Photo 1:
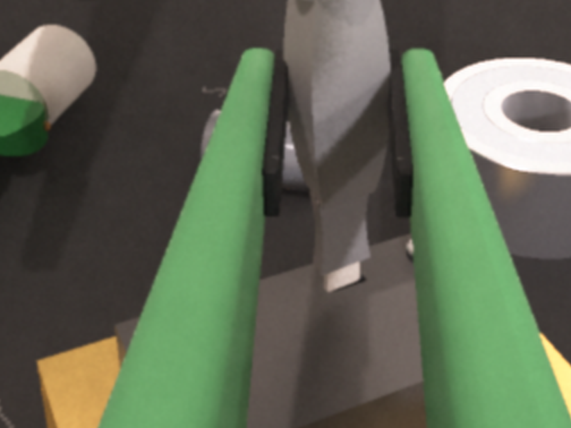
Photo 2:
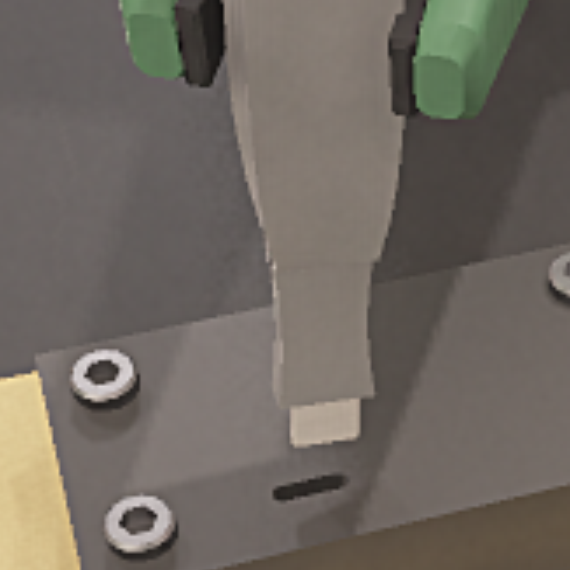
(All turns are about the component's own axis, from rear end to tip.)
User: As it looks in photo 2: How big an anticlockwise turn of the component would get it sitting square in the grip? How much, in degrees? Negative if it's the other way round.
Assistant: -26.5

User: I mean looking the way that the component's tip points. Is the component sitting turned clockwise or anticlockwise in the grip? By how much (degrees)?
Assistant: 26.5 degrees anticlockwise

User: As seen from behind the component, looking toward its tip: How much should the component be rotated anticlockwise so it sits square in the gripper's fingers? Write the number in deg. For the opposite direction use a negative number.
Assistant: -26.5
